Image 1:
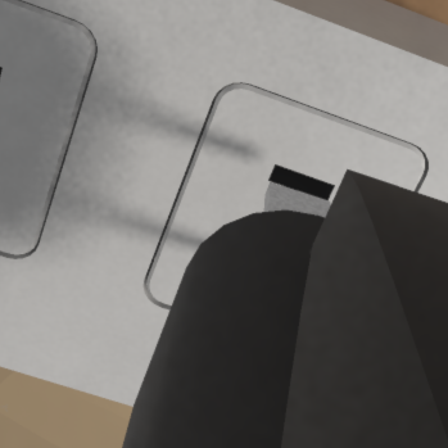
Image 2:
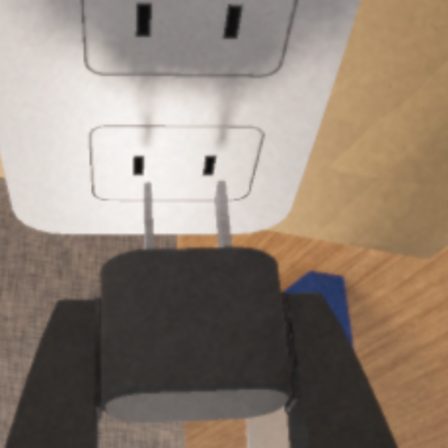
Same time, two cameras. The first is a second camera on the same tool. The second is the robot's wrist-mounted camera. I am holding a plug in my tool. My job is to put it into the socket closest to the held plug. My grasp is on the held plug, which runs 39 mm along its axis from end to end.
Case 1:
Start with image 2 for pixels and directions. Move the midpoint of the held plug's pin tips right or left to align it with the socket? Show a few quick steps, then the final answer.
Tip at [183, 189], socket at [174, 165]
Gap along the axis ≈ 5.6 mm
Pushed straight in, it lands at [182, 163]
Its miss has a component of 8.4 px right
Scale that way ≈ 5.59 px/mm
Offset = 8.4 / 5.59 = 1.5 mm
Answer: Left

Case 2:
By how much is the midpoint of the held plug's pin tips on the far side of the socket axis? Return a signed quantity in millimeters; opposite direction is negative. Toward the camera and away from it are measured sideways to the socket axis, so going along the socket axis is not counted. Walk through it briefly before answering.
Image 2: tip at [183, 189], socket at [174, 165]
Image 1: tip at [275, 247], socket at [280, 229]
Let g be the gap along the axis, d the offset away from image 2's camera, and s the offset to the right in image 2
s ≈ 1.5 mm
In image 2 it looks 4.2 mm out along the axis: 0.83 g + 0.56 d = 4.2
In image 1 it looks -0.4 mm across the axis (right is positive): 0.97 d + 0.24 s = -0.4
Solving: g = 5.6 mm, d = -0.8 mm
Answer: -0.8

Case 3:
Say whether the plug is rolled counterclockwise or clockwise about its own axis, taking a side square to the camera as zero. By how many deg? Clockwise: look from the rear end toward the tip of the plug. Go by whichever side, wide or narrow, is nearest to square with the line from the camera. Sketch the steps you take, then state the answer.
Across its tip, its midline runs from [143, 190] to [224, 188]
Square to the camera, that would run from [143, 192] to [224, 186]
So it's rolled about 5° clockwise
Answer: 5° clockwise

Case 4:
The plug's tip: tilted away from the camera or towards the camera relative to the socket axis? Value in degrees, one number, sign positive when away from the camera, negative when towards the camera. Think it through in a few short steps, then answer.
If it were straight, the plug would be seen about 58° from end-on
It's seen about 58° from end-on
Its rear end leans 58 - 58 = 0°
Answer: 0
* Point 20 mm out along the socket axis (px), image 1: [274, 369]
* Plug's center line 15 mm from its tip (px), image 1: [271, 357]
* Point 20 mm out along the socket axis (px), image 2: [178, 265]
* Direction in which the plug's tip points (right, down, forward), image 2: [-0.03, -0.83, 0.56]
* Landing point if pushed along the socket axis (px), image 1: [277, 216]
